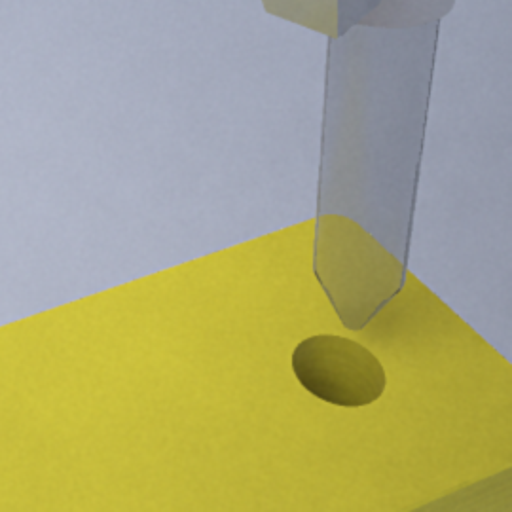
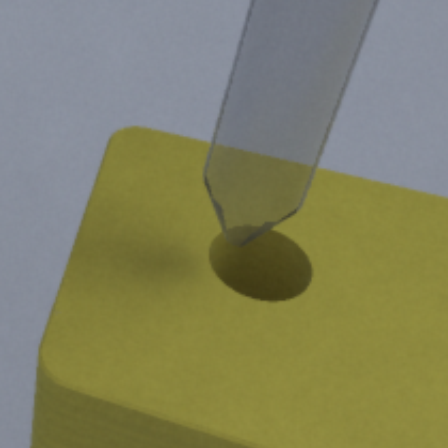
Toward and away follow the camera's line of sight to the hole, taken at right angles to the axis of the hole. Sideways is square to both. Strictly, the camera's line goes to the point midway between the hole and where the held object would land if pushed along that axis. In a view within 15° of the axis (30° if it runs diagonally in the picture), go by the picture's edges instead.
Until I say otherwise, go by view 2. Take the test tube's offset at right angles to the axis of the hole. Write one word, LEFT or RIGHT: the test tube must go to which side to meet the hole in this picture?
RIGHT
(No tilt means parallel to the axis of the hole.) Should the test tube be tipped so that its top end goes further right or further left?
left
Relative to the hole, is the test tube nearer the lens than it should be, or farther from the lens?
Nearer
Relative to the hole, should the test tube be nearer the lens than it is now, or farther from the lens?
Farther
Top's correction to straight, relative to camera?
4° away from the camera.
